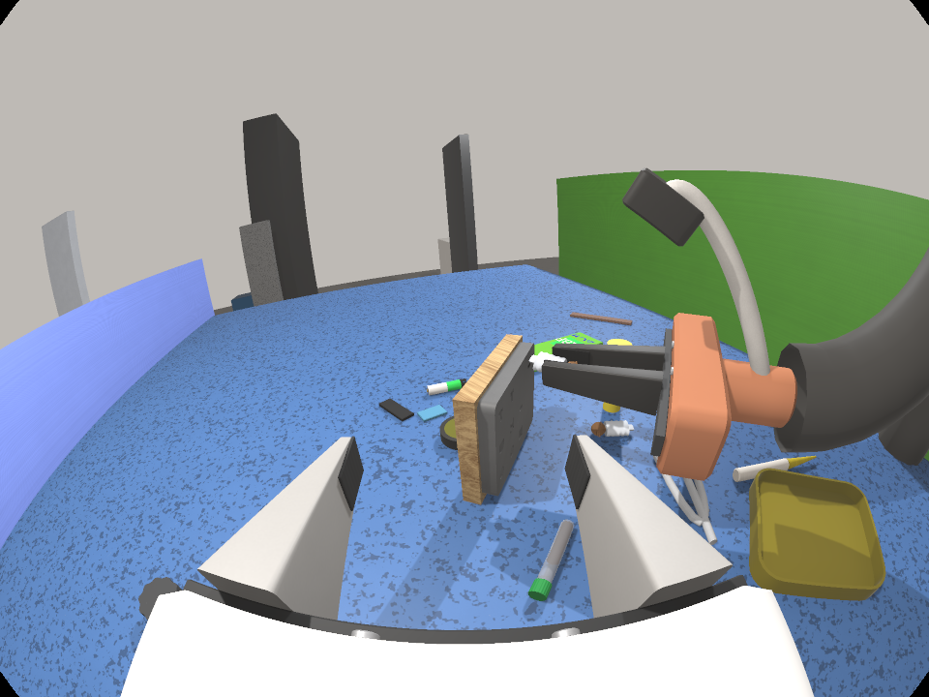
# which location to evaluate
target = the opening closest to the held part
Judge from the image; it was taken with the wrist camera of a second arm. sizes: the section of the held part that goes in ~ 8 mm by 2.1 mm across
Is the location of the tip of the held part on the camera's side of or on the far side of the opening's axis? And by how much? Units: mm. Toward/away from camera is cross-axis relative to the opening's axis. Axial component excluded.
Hard to tell from this view: somewhere between 11 mm to the camera's side and 5 mm to the far side. I'd look again from closer, or from another side.
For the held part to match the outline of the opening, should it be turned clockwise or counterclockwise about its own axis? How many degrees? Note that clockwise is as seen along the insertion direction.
Unclear from this view: somewhere between 49° clockwise and 3° clockwise. I'd look again from closer, or from another side.
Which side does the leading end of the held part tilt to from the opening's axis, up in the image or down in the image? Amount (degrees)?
Up, 9°
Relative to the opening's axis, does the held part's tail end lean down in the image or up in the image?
Down
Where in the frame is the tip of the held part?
(530, 358)
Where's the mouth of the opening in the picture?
(529, 365)
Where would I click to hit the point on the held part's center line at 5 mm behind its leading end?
(536, 360)
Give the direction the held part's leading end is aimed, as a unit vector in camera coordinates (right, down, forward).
[-0.83, -0.25, 0.50]
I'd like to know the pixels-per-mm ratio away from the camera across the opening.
0.3
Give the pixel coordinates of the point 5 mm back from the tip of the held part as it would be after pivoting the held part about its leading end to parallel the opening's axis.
(536, 359)
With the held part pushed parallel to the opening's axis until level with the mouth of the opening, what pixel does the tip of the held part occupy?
(528, 358)
